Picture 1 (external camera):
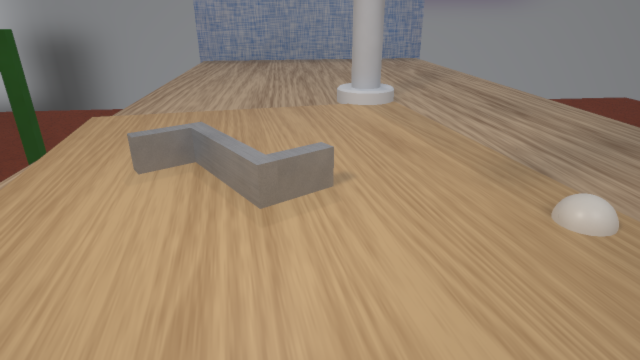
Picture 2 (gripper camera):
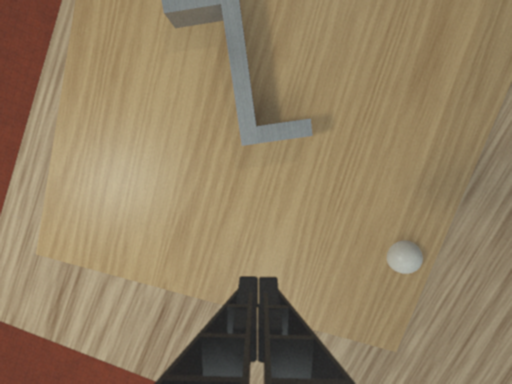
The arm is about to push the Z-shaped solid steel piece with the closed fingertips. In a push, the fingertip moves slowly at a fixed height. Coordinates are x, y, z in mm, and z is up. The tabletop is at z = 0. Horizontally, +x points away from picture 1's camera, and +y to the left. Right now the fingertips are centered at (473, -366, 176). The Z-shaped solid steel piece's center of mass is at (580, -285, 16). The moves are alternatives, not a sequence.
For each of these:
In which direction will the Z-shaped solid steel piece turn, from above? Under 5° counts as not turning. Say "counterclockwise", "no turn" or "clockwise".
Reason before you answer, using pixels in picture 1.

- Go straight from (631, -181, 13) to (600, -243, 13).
Center of mass: (226, 158)
Path: (128, 144) to (184, 155)
The line of the push goes through the center of mass.
That leaves almost no lever to turn it.
Answer: no turn

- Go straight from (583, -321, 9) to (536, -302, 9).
Center of mass: (226, 158)
Path: (271, 165) to (238, 188)
Looking along the push, its line passes 32 mm left of the center of mass.
Pushing on the left turns it clockwise.
Answer: clockwise

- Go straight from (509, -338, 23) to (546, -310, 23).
Center of mass: (226, 158)
Path: (284, 185) to (250, 165)
The line of the push goes through the center of mass.
That leaves almost no lever to turn it.
Answer: no turn

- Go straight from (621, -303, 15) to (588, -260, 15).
Center of mass: (226, 158)
Path: (256, 145) to (198, 157)
Looking along the push, its line passes 22 mm right of the center of mass.
Pushing on the right turns it counterclockwise.
Answer: counterclockwise

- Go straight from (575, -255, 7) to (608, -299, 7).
Center of mass: (226, 158)
Path: (189, 172) to (249, 158)
Looking along the push, its line passes 14 mm left of the center of mass.
Pushing on the left turns it clockwise.
Answer: clockwise
